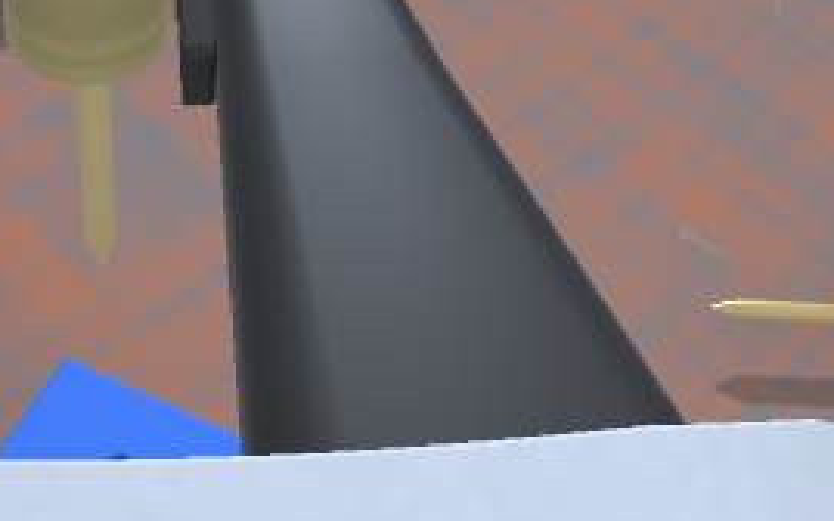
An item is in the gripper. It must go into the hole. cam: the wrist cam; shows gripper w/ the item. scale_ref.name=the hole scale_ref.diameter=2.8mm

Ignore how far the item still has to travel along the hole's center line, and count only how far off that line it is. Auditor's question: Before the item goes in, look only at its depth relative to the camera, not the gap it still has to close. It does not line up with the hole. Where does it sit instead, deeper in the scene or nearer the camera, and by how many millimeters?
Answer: Deeper in the scene, 2.4 mm
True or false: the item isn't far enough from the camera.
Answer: False
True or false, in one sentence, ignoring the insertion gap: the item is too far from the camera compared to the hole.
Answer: True, it is too far from the camera.
